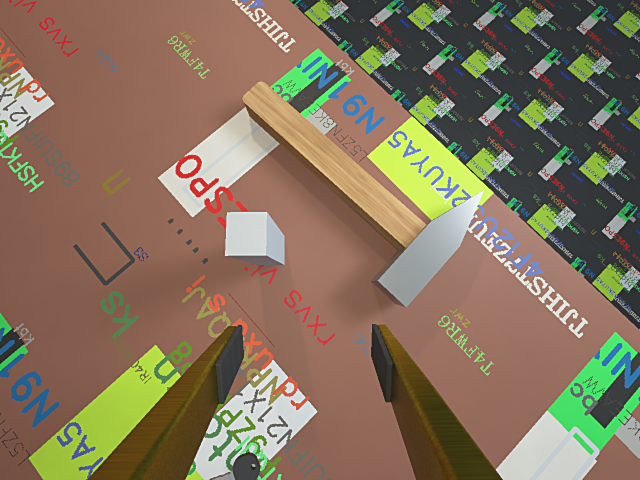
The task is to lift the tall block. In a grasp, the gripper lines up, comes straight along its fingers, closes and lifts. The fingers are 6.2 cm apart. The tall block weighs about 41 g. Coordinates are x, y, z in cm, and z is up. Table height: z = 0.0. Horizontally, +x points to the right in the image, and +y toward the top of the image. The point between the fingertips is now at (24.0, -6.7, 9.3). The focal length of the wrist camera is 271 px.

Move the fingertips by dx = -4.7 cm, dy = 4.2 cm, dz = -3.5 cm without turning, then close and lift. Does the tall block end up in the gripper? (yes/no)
yes

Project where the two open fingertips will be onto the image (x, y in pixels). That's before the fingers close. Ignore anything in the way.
(187, 260) and (285, 259)

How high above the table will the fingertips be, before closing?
5.8 cm

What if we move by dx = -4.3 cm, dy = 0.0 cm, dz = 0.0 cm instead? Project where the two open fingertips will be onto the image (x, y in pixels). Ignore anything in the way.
(154, 341) and (283, 340)

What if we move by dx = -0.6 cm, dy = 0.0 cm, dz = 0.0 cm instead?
(230, 341) and (358, 340)

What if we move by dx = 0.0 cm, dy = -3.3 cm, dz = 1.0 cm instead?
(233, 427) and (378, 425)

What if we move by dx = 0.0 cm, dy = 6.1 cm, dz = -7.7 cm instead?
(273, 240) and (350, 240)

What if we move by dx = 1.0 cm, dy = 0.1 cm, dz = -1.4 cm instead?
(268, 334) and (384, 333)

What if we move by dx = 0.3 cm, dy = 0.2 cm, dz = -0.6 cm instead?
(253, 333) and (375, 332)

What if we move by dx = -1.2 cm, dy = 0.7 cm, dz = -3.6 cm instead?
(240, 317) and (340, 316)

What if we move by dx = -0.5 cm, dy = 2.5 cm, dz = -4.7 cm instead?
(256, 286) and (348, 286)
